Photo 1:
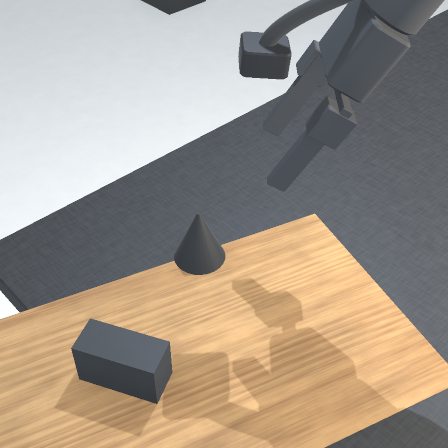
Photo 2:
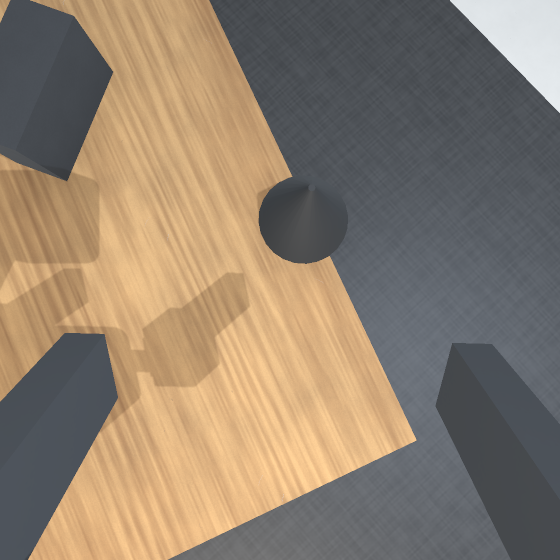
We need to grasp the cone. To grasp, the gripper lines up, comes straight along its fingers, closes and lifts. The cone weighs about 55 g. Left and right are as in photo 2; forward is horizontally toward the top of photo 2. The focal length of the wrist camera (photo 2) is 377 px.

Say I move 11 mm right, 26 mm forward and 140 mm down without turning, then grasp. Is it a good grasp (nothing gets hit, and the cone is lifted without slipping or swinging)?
No.
